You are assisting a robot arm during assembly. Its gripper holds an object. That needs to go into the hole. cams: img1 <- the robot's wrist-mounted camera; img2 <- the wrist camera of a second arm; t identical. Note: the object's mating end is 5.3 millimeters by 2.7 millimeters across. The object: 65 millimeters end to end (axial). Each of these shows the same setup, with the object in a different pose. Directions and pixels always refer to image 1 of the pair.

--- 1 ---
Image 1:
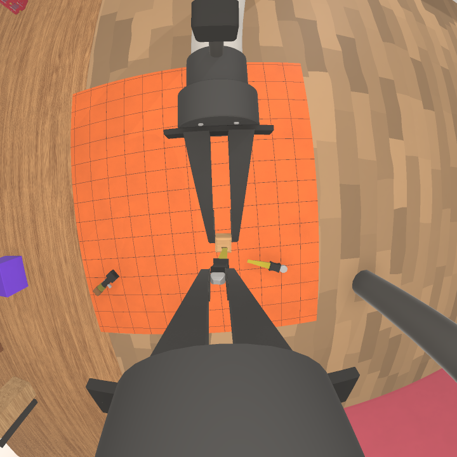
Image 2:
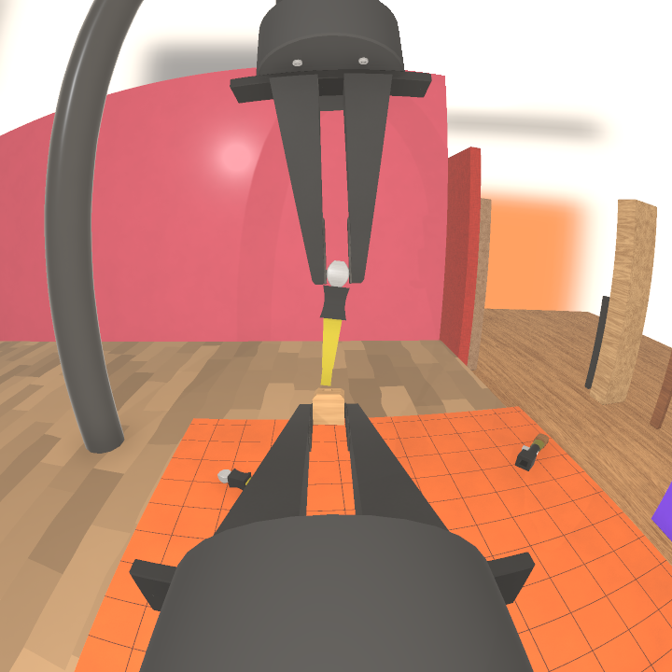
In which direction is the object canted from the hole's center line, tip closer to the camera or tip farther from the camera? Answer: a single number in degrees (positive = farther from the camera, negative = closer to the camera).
0

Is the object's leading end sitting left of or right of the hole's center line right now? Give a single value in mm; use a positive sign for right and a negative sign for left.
1.1

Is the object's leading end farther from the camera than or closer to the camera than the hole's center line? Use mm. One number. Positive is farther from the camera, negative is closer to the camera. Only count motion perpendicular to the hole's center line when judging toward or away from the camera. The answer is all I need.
-0.5
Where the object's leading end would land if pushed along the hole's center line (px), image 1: [225, 247]
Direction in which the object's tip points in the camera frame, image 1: [0.08, -0.31, 0.95]
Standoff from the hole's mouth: 2.9 mm

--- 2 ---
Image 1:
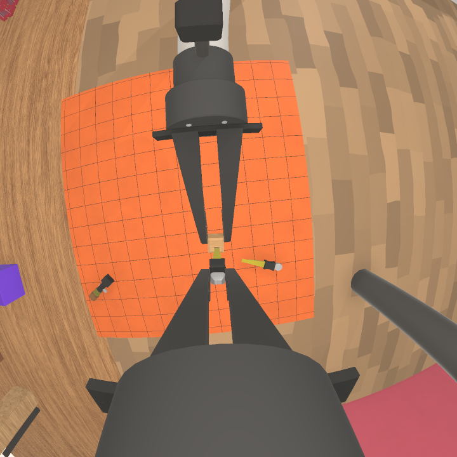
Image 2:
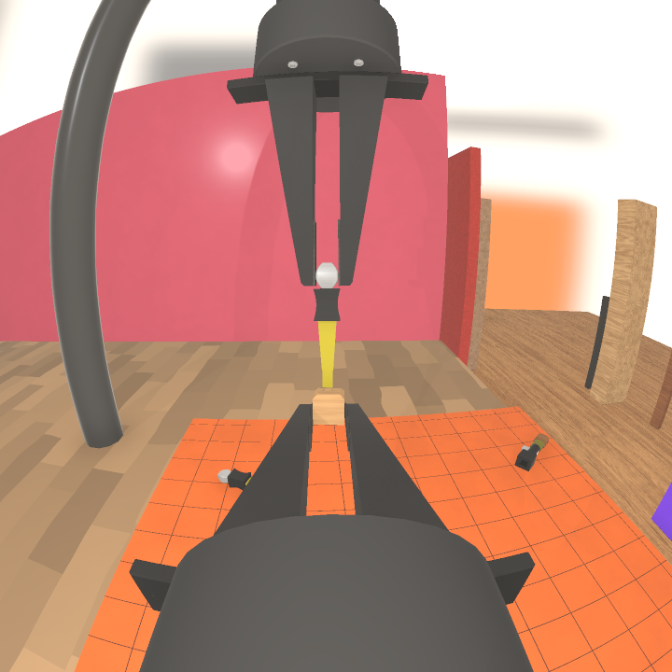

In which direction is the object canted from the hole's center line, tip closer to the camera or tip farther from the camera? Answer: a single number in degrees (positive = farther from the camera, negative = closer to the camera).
0

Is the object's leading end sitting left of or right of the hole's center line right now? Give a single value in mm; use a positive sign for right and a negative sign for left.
0.0

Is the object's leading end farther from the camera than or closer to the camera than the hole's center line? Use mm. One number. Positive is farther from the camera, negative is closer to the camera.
0.0
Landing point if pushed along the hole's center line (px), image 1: [216, 248]
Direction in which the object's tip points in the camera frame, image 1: [-0.06, -0.30, 0.95]
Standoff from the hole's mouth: 1.6 mm

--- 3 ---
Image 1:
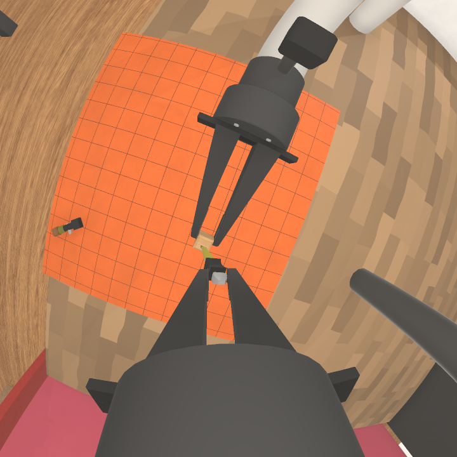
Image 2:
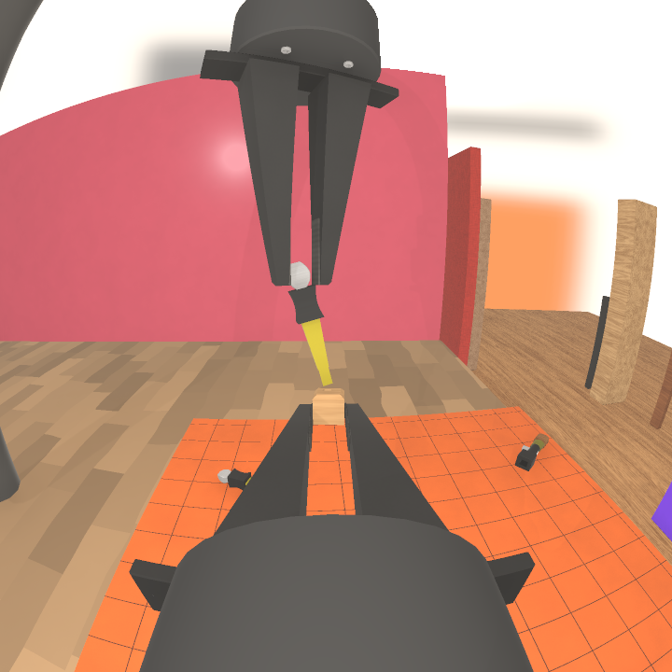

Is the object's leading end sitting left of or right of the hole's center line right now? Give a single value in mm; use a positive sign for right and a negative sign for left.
0.5

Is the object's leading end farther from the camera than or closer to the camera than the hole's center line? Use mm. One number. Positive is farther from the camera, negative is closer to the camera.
-1.4
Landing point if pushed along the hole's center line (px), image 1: [203, 246]
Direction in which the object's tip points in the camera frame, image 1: [-0.30, -0.33, 0.89]
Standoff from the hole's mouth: 3.6 mm
